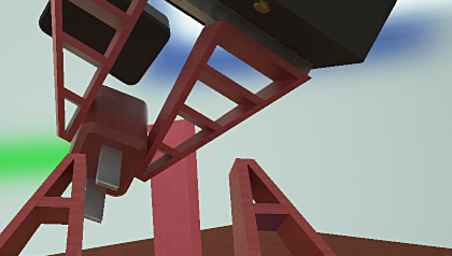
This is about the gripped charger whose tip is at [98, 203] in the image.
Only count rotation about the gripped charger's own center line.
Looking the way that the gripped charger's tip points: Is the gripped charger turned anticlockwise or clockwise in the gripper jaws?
Clockwise
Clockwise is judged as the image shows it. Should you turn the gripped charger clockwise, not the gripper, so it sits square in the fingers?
Yes
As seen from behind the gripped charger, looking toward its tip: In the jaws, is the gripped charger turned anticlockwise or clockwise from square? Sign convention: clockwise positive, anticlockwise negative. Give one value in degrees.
9
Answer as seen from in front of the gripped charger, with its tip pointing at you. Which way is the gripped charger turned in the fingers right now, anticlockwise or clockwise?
Anticlockwise
